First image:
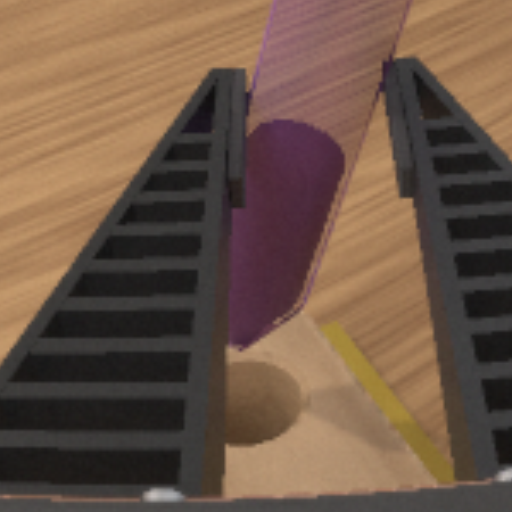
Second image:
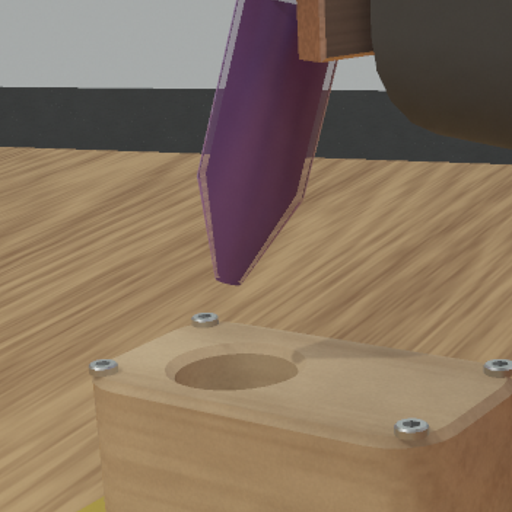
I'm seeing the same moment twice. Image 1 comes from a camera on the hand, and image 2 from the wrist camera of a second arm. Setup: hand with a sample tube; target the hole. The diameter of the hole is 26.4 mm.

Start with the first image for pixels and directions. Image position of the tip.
(237, 340)

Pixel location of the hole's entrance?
(245, 396)

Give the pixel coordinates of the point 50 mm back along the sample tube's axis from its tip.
(287, 181)

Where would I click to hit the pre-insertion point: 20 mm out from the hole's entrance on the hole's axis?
(237, 339)

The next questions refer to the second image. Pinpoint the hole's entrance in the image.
(235, 365)

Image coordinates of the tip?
(228, 281)

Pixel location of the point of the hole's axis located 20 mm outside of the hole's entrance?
(230, 274)

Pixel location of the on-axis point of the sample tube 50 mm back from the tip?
(284, 41)

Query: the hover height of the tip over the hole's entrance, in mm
18 mm

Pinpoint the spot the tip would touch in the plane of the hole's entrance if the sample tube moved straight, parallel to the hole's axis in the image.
(233, 364)

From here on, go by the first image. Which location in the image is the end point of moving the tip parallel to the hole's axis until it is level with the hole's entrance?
(245, 393)

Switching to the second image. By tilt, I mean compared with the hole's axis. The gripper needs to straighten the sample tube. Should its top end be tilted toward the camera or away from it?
toward

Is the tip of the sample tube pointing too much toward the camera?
Yes

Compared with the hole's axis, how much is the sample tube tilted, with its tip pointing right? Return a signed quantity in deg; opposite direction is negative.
-16

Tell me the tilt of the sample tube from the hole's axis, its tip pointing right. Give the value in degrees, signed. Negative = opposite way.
-16

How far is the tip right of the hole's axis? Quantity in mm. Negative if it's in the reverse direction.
0
